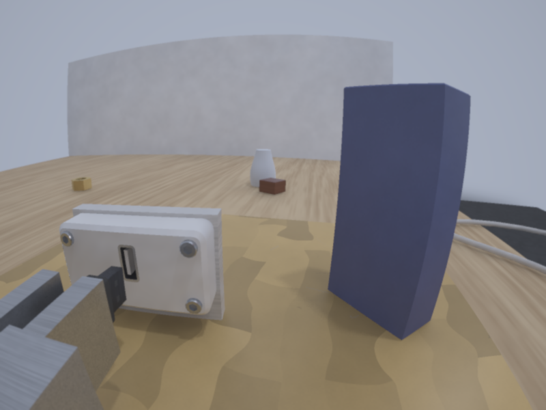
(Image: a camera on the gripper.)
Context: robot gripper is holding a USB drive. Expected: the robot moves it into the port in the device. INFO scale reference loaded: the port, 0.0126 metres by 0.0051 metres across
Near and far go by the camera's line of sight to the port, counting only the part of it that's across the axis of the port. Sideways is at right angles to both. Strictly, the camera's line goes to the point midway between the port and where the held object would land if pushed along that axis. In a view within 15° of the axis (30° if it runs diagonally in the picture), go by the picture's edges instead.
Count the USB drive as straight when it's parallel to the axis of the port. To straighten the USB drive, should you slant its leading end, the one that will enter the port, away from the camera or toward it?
toward
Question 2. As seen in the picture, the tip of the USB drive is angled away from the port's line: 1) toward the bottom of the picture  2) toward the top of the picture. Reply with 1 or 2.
1
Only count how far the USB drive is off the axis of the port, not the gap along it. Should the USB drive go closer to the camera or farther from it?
Closer
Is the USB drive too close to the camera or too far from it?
Too far
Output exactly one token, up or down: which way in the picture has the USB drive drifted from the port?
down
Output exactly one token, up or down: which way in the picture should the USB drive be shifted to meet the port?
up
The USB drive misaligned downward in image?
Yes
